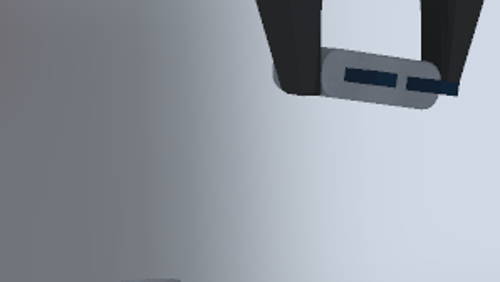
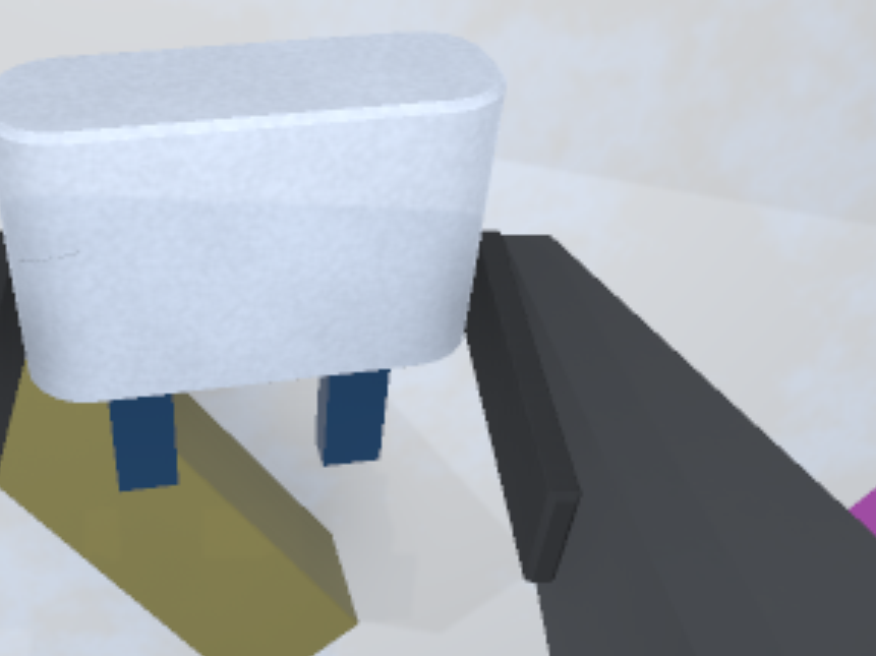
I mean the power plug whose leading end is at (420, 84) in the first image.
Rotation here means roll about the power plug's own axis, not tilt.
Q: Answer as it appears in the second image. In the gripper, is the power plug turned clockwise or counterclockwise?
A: counterclockwise
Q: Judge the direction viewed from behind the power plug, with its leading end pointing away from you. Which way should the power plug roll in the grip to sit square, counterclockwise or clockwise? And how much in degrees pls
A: clockwise, 9°
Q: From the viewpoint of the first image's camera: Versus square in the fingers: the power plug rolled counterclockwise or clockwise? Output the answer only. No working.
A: clockwise
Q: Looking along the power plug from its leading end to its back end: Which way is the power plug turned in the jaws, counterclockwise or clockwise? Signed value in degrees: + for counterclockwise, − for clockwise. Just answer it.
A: -9
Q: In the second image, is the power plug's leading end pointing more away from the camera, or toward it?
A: away
